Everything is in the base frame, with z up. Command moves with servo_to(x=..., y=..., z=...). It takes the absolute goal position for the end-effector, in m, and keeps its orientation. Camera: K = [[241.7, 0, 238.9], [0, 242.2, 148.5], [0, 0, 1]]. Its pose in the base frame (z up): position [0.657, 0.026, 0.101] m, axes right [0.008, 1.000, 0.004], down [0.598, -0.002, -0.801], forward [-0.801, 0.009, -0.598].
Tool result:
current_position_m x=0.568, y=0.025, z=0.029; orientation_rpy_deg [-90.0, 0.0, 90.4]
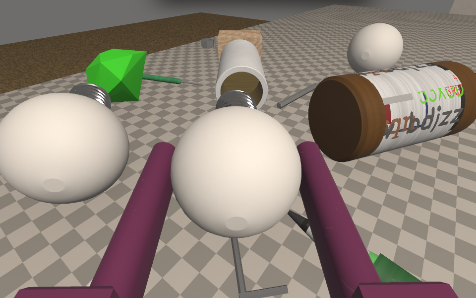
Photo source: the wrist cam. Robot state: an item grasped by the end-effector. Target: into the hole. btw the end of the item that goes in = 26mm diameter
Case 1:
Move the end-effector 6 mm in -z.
servo_to(x=0.568, y=0.025, z=0.023)
